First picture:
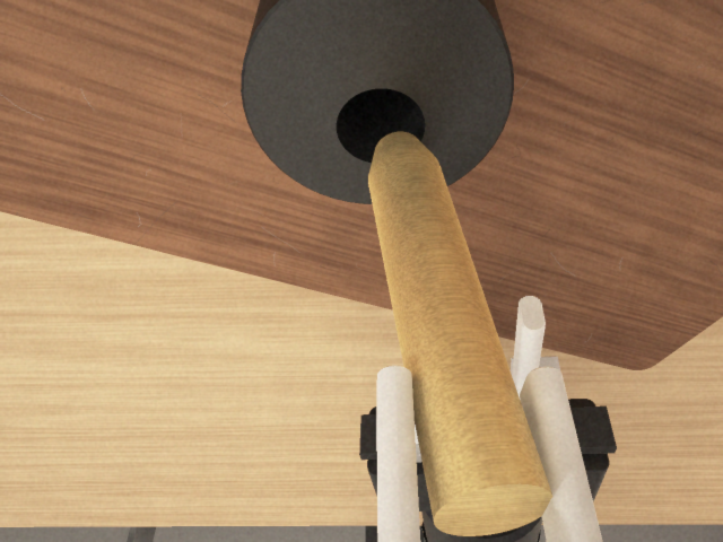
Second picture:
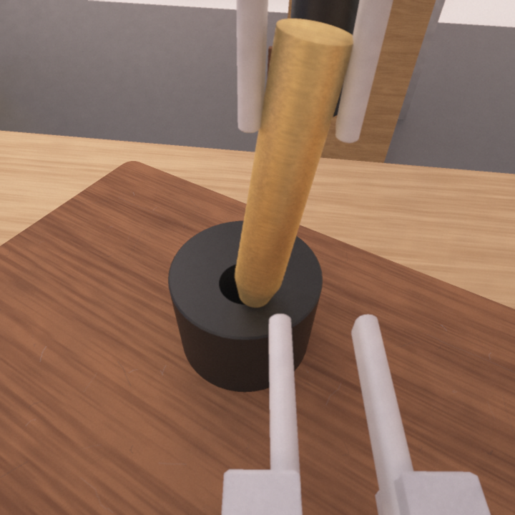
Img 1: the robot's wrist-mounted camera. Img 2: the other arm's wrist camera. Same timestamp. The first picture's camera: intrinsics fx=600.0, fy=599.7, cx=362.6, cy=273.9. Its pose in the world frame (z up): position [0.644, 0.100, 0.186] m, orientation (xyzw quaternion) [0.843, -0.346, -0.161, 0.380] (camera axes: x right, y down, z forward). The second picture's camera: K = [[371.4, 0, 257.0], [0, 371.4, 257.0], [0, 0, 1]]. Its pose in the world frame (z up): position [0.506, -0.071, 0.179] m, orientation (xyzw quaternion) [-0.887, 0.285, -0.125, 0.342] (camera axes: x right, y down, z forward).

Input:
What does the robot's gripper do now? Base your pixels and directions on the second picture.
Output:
Tilt the held part's back end 7.2° to the left, pivoting on its tip. Shift the held part 4.3 mm to the left and 8.5 mm away from the viewer. Then guide it straight in.
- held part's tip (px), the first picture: (397, 152)
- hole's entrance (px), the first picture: (380, 128)
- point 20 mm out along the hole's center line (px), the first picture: (381, 171)
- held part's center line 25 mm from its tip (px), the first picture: (411, 203)
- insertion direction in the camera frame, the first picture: [0.01, -0.75, 0.66]
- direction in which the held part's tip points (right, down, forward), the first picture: [-0.11, -0.71, 0.69]
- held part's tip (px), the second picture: (254, 295)
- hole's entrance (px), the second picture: (245, 282)
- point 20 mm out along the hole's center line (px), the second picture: (245, 255)
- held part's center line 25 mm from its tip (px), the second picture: (262, 258)
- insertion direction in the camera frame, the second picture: [-0.03, 0.68, 0.74]
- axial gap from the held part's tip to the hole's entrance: 1.4 mm
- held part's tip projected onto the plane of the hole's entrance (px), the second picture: (254, 296)
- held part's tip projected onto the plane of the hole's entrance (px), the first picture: (397, 149)
